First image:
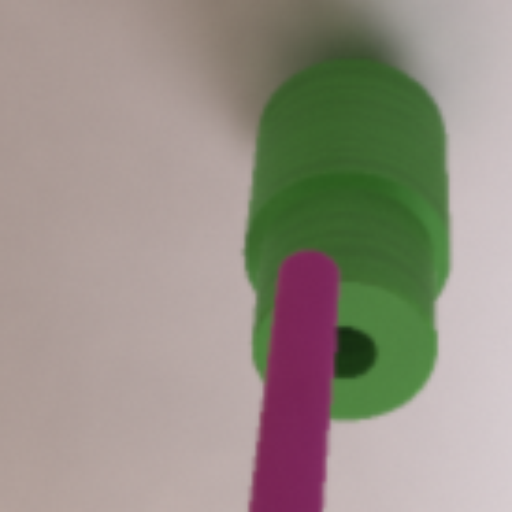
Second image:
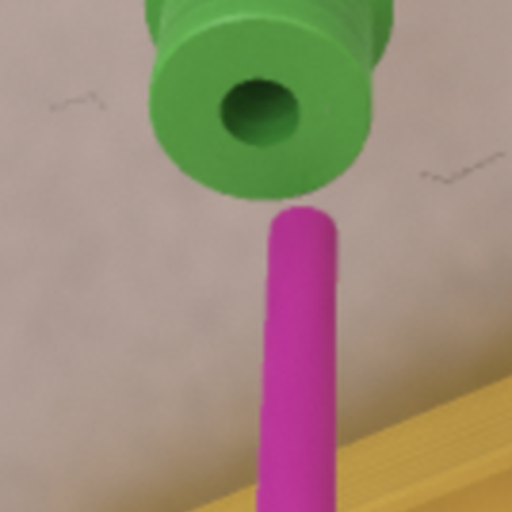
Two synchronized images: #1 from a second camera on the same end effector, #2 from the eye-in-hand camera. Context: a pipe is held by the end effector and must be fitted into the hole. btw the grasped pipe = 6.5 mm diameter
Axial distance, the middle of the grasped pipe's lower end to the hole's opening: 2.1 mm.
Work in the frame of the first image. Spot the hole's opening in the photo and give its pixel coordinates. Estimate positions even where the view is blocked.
(344, 353)

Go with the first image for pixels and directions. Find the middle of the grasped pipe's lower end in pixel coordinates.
(309, 276)

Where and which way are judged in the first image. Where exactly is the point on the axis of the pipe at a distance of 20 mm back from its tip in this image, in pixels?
(297, 389)

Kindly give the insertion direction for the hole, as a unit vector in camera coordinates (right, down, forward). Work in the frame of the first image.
[0.03, -0.57, 0.82]

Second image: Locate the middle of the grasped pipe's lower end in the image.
(303, 231)

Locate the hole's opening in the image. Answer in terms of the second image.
(260, 113)

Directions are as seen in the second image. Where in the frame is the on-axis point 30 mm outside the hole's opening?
(240, 328)

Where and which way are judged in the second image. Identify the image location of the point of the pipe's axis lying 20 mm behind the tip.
(299, 386)

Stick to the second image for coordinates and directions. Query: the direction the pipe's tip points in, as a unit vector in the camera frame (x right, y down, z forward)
[0.00, -0.72, 0.69]

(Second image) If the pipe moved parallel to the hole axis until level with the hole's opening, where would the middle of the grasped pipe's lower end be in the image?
(303, 218)

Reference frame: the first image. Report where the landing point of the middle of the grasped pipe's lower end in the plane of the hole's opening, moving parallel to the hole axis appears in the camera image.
(309, 264)

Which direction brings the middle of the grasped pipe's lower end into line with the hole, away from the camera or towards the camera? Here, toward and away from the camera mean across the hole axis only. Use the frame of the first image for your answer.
Away

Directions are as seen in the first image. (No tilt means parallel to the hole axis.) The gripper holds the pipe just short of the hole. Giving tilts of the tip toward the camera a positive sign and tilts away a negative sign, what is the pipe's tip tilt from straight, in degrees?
-4°

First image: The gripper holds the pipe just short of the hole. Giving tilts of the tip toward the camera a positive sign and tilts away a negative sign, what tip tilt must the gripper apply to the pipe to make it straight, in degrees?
+4°
